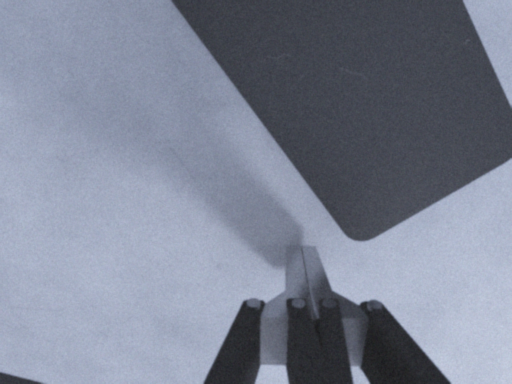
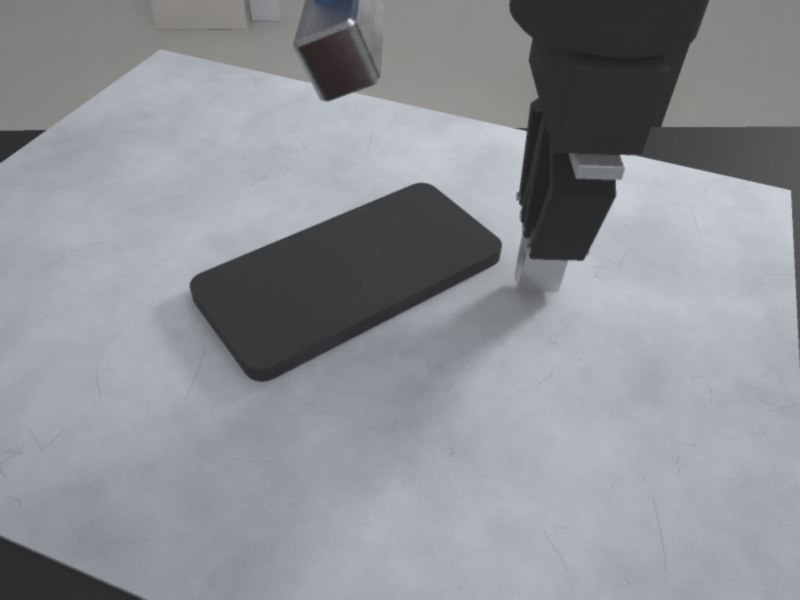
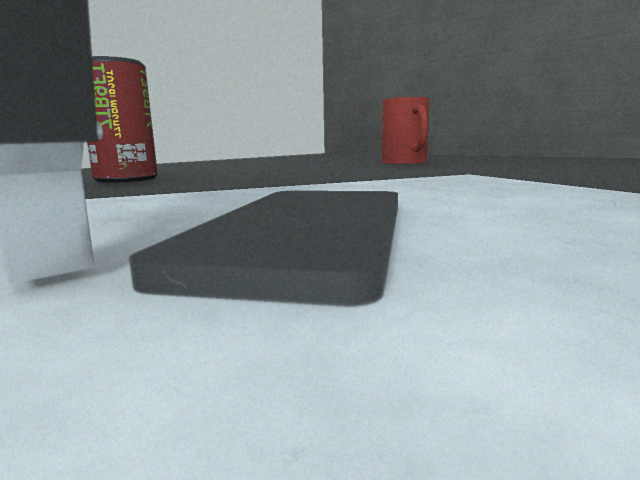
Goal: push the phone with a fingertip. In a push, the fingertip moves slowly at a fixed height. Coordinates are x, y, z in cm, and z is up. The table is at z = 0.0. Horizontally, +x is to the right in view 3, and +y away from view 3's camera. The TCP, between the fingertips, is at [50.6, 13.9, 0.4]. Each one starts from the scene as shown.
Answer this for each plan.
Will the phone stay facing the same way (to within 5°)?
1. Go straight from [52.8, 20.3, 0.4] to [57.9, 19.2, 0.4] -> No
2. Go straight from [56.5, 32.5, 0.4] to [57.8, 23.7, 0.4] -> Yes
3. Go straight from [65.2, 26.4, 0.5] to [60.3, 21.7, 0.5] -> No
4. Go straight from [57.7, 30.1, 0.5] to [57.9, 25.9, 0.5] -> Yes
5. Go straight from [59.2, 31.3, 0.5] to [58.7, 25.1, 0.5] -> Yes
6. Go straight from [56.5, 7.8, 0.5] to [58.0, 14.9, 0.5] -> Yes
